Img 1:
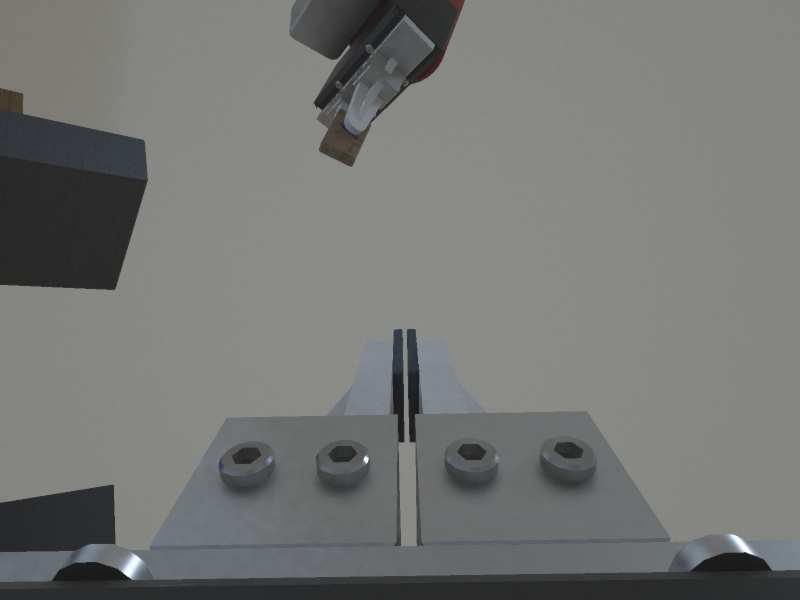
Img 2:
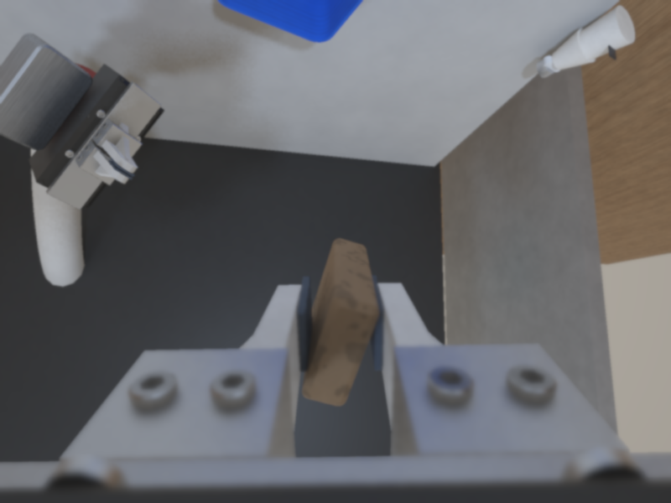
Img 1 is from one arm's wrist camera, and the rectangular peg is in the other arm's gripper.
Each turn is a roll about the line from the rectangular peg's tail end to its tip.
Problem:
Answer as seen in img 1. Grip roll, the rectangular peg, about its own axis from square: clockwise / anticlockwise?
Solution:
anticlockwise
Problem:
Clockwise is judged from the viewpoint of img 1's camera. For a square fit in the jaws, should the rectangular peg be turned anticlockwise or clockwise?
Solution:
clockwise
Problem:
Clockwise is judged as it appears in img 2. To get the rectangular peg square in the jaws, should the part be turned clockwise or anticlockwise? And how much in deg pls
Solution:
18 deg anticlockwise
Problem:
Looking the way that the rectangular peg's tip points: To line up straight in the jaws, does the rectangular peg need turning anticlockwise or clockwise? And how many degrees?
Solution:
18 deg anticlockwise
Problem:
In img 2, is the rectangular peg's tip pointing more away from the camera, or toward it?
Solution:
away
